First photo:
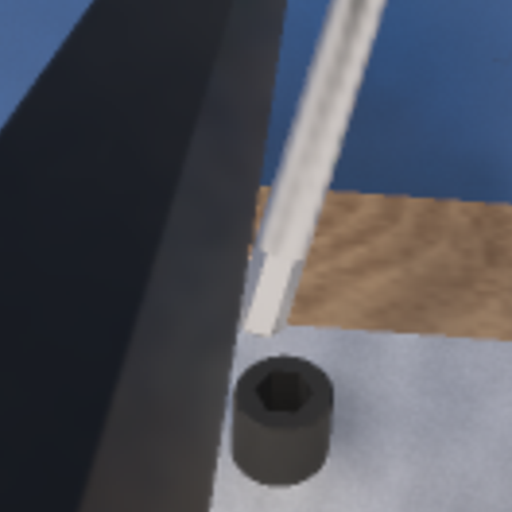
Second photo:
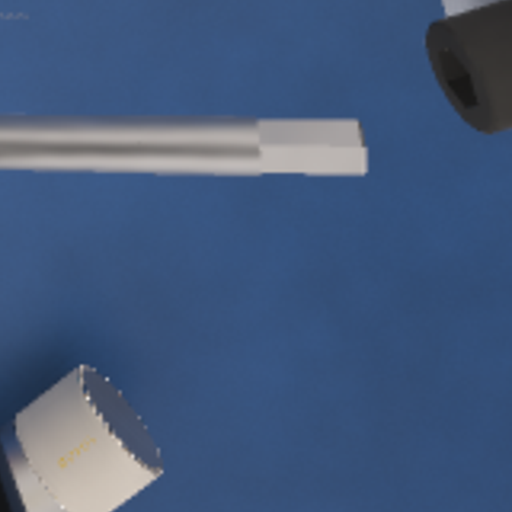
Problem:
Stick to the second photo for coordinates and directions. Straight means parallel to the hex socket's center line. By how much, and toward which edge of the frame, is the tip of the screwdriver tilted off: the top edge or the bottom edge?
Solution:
18° toward the bottom edge
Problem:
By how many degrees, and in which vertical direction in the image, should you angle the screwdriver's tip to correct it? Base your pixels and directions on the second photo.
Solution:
18° up
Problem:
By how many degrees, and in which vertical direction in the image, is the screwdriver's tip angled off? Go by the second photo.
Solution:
18° down
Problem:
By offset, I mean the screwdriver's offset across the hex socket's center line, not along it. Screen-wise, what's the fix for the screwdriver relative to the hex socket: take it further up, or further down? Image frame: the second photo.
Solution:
Take it further up on the screen.
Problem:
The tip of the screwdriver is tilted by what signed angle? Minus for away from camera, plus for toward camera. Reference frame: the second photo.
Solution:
+7°
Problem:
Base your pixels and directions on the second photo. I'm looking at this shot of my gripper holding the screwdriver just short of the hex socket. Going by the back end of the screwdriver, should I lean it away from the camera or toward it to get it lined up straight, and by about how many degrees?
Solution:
Toward the camera, 7°
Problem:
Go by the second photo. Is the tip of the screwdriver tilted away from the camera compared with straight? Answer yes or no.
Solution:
no
